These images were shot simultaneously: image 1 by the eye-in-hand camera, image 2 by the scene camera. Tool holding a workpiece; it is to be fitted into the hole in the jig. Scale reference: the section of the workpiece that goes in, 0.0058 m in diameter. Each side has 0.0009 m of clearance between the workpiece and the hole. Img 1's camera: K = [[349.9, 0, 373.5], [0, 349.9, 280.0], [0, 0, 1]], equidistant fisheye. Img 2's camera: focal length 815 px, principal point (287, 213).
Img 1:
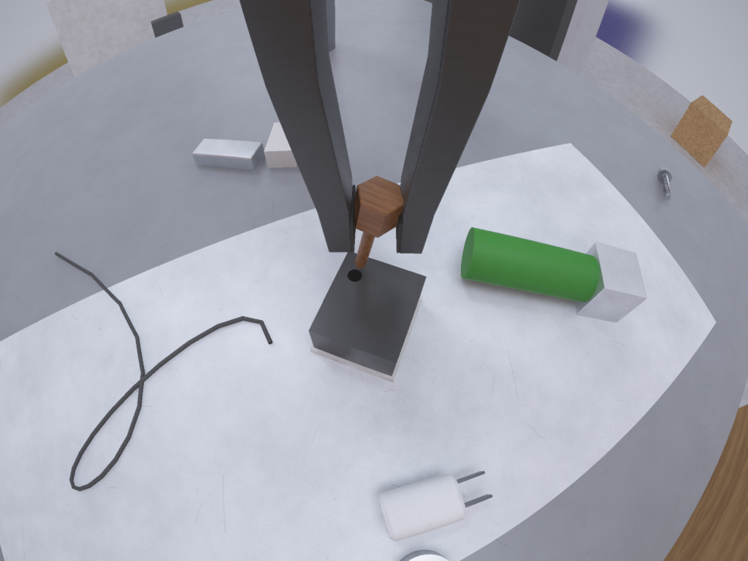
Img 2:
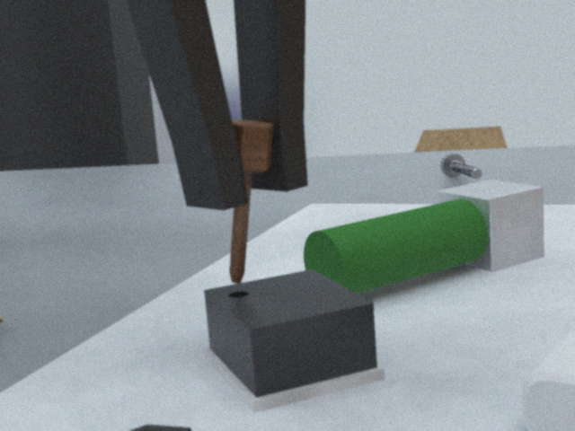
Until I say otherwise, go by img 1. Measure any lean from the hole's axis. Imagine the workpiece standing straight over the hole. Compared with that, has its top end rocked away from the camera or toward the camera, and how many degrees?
Toward the camera, 6 degrees.
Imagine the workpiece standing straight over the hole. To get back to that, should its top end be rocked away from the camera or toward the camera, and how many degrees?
Away from the camera, 6 degrees.
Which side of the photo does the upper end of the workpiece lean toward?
The right.
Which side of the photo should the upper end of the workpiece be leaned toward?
The left.
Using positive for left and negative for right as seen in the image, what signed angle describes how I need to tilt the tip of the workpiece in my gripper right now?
-7°
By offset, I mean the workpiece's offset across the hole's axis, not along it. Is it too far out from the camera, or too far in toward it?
Too far out from the camera, 3.9 mm.
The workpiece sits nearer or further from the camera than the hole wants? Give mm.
Further, 3.9 mm.
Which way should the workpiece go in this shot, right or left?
It should go left.
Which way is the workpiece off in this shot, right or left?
It's off to the right.
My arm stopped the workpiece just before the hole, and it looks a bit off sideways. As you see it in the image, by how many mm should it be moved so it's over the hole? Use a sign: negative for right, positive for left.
+2.6 mm
